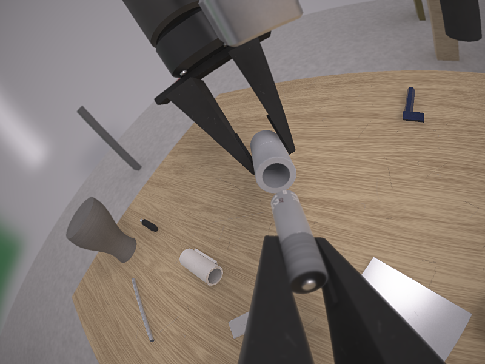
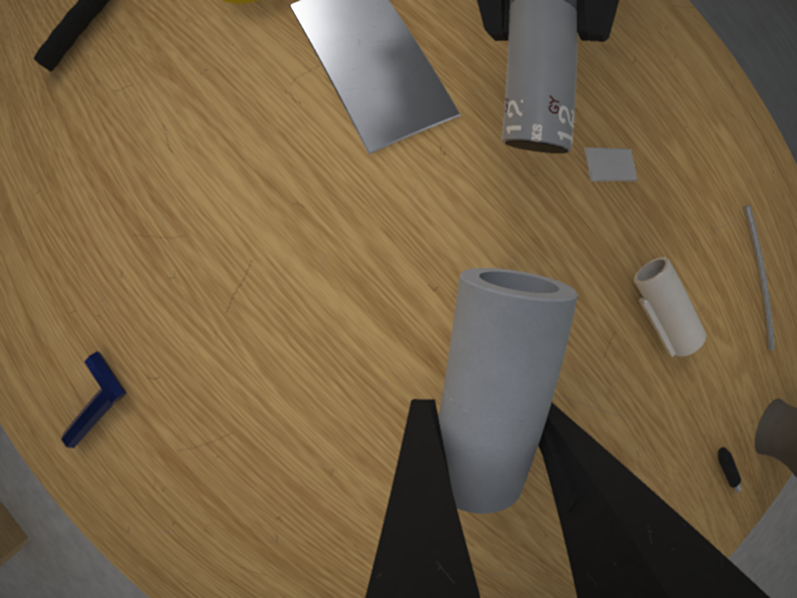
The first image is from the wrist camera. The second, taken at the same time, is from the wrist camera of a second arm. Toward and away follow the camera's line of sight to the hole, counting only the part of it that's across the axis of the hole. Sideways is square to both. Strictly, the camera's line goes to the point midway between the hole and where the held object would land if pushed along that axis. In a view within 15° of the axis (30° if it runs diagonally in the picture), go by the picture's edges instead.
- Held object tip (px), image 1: (284, 201)
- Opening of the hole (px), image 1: (276, 176)
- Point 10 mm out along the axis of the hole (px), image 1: (278, 184)
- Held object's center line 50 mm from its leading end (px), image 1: (308, 283)
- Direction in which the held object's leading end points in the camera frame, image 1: [-0.03, -0.49, 0.87]
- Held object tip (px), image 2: (536, 147)
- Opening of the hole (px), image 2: (519, 281)
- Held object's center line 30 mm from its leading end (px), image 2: (543, 14)
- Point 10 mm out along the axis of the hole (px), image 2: (526, 233)
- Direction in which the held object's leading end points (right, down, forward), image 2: [-0.09, 0.96, 0.28]
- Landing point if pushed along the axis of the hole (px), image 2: (519, 281)
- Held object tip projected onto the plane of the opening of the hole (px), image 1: (276, 176)
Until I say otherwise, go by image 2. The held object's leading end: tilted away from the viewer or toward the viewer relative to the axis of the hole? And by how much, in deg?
0 degrees
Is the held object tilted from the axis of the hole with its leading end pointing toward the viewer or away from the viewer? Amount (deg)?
0 degrees
